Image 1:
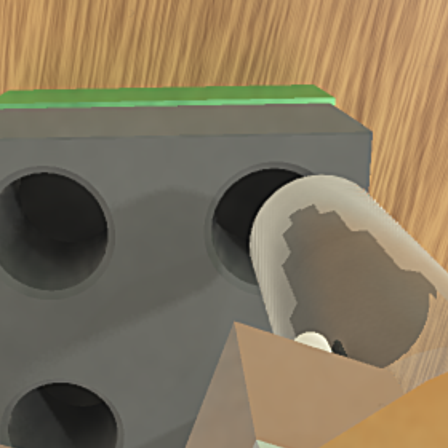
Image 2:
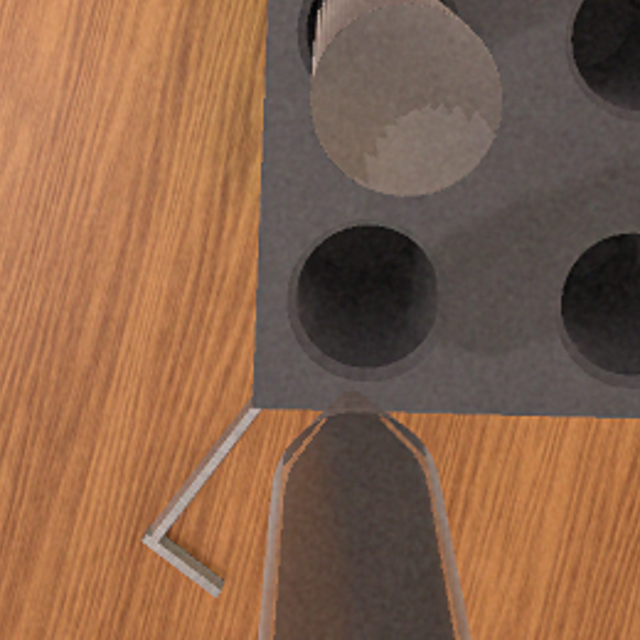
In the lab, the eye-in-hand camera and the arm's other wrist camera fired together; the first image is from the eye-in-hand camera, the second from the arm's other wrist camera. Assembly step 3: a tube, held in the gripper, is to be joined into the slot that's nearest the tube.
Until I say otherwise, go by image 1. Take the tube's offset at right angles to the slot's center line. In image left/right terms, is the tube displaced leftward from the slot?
No

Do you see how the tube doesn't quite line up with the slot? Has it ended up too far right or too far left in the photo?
It's ended up too far right.

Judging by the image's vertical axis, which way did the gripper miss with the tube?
Up

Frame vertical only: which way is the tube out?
Toward the top
